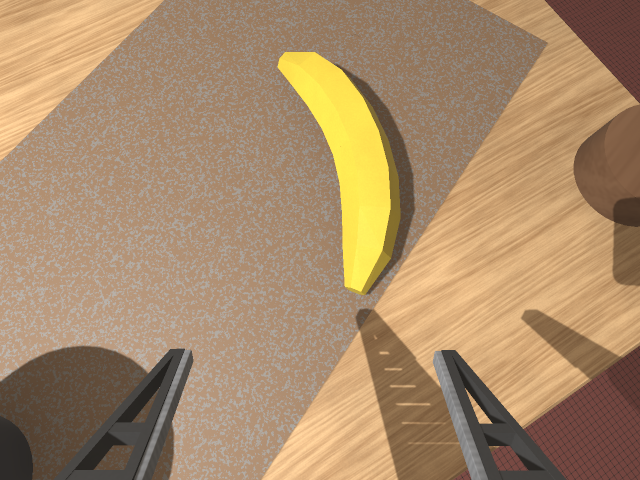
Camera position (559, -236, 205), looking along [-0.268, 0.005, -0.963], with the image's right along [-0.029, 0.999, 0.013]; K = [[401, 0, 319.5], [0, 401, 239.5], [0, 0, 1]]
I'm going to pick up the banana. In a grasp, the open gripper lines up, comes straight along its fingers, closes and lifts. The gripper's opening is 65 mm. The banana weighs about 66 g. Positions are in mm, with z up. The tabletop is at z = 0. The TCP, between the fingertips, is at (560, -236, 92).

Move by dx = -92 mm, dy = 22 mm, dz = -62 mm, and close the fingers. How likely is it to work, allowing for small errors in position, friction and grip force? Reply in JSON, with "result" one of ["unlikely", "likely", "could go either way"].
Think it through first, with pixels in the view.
Open fingertips: (297, 155) and (432, 156)
Their height above the table: 29 mm
Way in: clear.
Between the pads: nothing. They close 1 mm short of it.
Answer: {"result": "unlikely"}
